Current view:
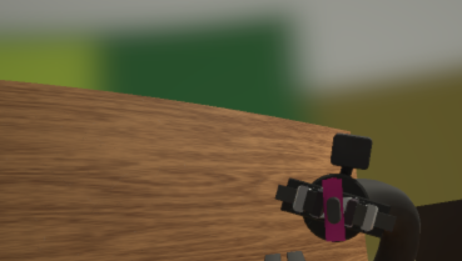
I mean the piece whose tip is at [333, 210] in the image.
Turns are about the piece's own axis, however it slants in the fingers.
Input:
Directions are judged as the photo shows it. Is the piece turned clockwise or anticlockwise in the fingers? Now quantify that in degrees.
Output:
19 degrees anticlockwise
